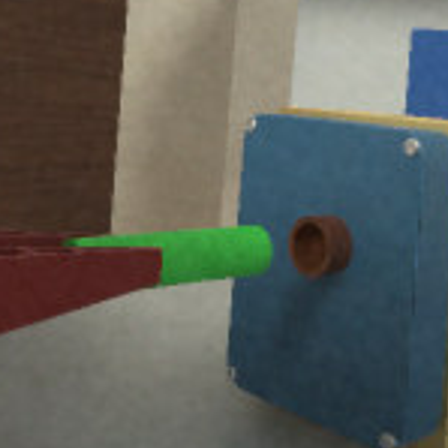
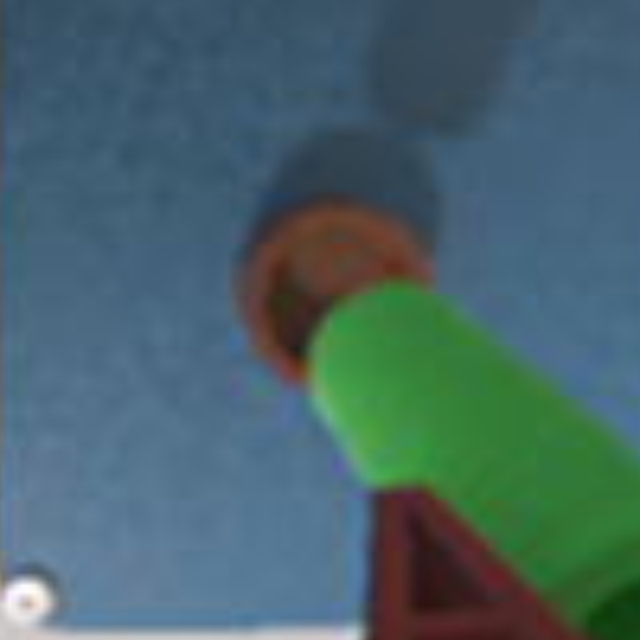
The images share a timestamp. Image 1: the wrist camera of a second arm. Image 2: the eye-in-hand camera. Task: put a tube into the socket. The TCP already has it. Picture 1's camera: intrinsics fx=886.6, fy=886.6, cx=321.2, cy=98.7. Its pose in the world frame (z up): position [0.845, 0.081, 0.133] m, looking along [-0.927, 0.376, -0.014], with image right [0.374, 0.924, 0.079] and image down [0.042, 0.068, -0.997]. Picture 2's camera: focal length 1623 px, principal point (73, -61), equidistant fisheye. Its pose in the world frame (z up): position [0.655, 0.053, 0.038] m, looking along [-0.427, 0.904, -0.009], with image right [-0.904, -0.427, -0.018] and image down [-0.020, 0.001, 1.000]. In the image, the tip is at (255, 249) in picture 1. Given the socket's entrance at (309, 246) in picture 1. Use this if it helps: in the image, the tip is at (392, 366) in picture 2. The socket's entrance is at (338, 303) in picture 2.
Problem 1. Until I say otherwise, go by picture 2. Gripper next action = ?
Shift the tube 0.5 mm to the left and 0.8 mm toward the top of the picture. Then push it straight in.
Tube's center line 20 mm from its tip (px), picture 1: (208, 254)
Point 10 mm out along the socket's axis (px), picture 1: (289, 248)
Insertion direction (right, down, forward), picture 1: [0.69, 0.05, 0.72]
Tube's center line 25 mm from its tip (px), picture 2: (458, 440)
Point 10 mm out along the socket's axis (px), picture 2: (356, 322)
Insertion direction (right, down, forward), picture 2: [-0.03, 0.01, 1.00]
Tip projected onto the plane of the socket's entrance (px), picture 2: (343, 309)
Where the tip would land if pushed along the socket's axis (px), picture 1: (308, 244)
